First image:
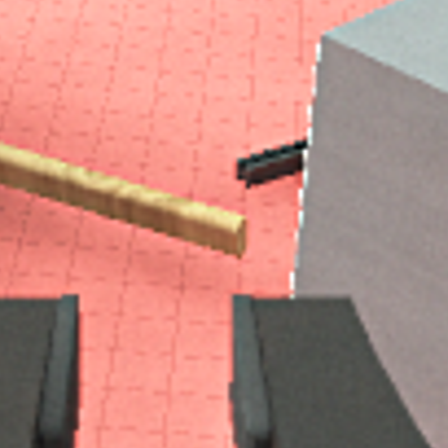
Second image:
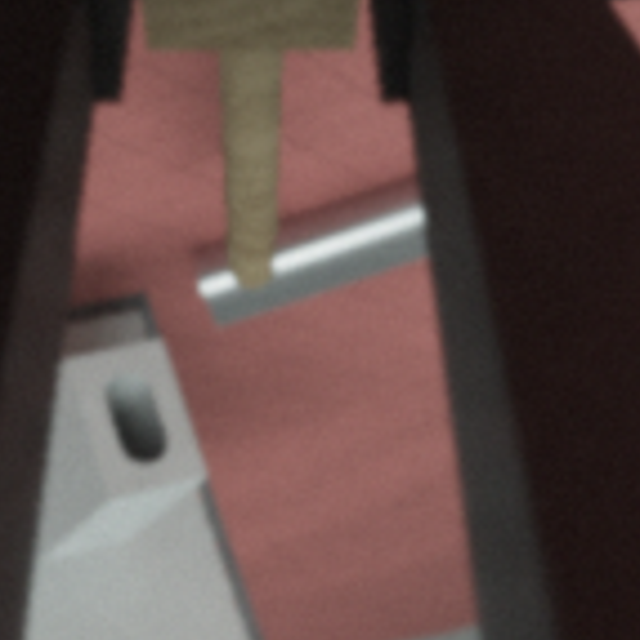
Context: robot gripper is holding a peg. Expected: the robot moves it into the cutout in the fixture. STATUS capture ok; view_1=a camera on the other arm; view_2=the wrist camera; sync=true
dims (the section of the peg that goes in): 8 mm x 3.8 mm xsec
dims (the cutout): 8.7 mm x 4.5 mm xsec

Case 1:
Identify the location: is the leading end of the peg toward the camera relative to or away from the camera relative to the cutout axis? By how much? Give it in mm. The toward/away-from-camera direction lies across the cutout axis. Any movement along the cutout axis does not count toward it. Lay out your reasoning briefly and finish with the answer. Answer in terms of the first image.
The first image: tip at (242, 237), cutout at (322, 269)
The second image: tip at (251, 242), cutout at (136, 418)
Let g be the gap along the axis, d the offset away from the first image's camera, and s the offset downward in the first image
s ≈ 1.6 mm
In the first image it looks 12.9 mm out along the axis: 0.87 g - 0.5 d = 12.9
In the second image it looks 17.1 mm out along the axis: 0.37 g + 0.92 d - 0.16 s = 17.1
Solving: g = 20.9 mm, d = 10.5 mm
Final answer: Away, 10.5 mm
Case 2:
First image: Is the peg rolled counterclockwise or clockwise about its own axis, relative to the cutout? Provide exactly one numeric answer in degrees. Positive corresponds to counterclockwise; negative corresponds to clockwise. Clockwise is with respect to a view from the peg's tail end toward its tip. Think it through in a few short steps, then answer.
Across its tip, its midline runs from (237, 246) to (247, 228)
Matched to the cutout, that would run from (237, 243) to (247, 231)
So it's rolled about 18° clockwise
Final answer: -18
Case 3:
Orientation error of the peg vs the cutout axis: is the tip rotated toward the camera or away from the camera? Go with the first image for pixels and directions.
Away
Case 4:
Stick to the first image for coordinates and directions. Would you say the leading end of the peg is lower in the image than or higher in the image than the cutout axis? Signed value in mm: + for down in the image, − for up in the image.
+1.6
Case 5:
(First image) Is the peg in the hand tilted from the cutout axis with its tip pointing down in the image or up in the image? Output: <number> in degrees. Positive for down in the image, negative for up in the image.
-12
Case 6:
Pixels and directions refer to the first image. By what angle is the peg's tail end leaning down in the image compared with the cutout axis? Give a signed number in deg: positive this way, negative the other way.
+12
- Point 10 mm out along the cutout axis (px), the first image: (269, 240)
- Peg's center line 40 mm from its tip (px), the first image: (16, 168)
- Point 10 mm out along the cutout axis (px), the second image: (166, 387)
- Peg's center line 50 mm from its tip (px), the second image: (251, 22)
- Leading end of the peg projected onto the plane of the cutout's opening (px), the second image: (180, 319)
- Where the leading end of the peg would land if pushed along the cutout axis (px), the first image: (347, 297)
